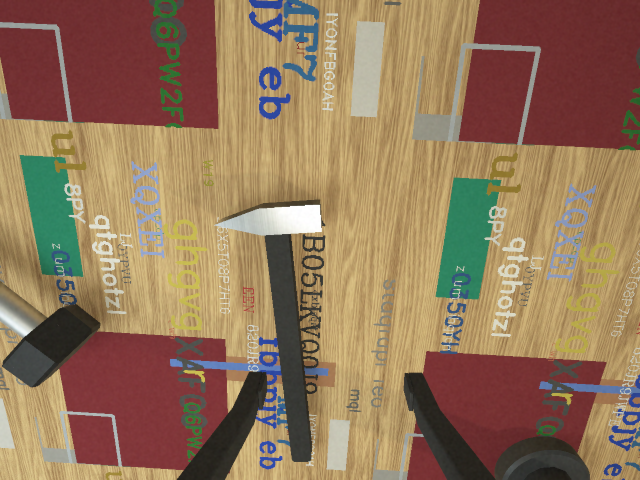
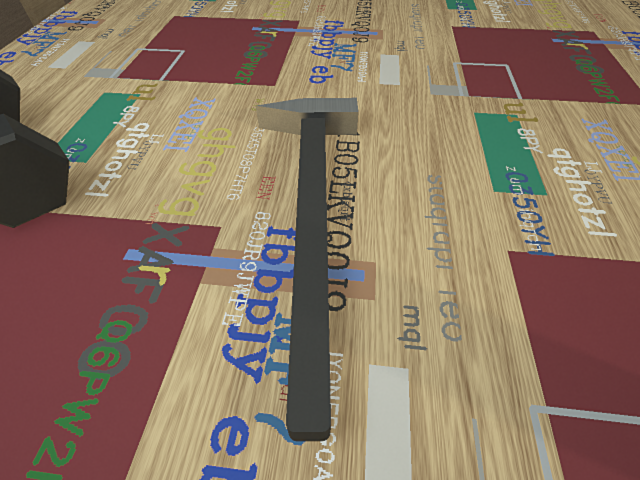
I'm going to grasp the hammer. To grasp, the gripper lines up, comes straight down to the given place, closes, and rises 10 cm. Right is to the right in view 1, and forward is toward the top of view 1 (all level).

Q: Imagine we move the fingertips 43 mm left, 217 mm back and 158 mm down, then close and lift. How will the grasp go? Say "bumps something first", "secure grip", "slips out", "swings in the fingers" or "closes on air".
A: swings in the fingers

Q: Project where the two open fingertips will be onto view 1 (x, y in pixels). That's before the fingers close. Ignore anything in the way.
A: [260, 453] and [322, 454]
